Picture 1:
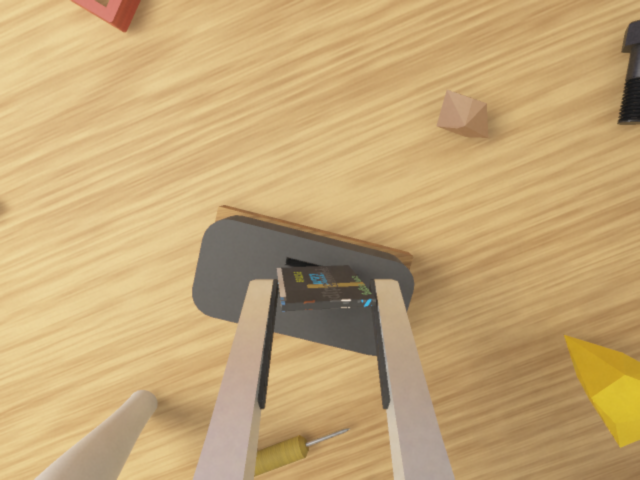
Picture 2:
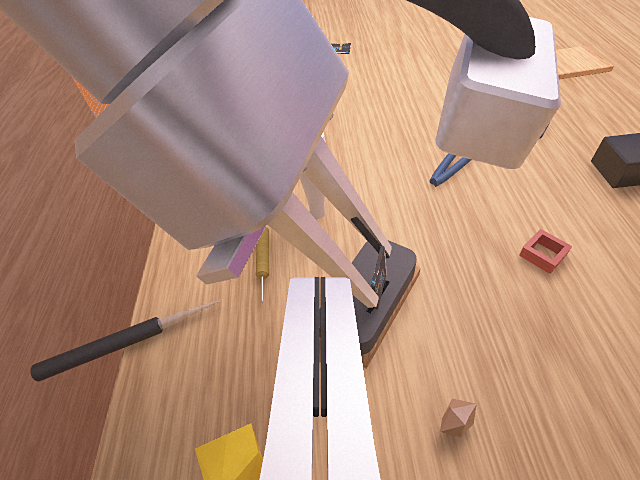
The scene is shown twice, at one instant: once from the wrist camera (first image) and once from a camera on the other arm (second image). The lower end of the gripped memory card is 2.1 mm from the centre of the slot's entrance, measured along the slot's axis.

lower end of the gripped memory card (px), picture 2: (380, 290)

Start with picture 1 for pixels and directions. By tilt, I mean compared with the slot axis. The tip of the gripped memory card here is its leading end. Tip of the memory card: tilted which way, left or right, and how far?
9° to the left

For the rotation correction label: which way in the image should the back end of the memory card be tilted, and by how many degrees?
Left, 9°
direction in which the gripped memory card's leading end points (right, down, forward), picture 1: [-0.16, -0.22, 0.96]
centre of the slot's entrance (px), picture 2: (378, 296)
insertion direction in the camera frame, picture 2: [0.08, 0.64, 0.77]
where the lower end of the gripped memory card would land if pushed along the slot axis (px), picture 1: (313, 267)
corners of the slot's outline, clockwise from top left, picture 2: (385, 280), (389, 281), (370, 313), (366, 311)

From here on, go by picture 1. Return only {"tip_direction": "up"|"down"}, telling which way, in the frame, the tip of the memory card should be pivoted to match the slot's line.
{"tip_direction": "down"}

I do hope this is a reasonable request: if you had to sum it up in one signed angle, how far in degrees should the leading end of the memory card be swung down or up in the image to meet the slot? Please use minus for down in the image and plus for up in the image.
-3°
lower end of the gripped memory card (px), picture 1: (313, 269)
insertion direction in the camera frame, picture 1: [0.00, -0.17, 0.99]
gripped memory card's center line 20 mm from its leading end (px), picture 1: (322, 289)
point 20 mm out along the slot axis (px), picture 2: (379, 277)
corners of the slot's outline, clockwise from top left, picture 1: (287, 257), (357, 275), (355, 282), (285, 264)
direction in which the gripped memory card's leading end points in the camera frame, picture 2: [0.17, 0.52, 0.84]

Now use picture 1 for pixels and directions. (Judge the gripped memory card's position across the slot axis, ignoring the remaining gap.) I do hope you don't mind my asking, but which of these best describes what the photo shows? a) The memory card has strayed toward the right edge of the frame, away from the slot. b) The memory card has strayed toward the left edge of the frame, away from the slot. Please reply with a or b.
b

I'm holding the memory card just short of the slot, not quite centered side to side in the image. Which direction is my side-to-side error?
Leftward.
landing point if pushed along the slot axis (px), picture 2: (380, 292)
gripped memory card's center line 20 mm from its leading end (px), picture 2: (379, 275)
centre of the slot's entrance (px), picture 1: (321, 270)

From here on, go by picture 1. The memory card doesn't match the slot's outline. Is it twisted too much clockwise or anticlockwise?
anticlockwise

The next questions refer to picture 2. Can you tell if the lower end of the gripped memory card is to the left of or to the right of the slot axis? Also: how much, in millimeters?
1.2 mm right

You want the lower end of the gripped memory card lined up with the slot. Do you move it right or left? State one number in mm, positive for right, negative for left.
-1.2
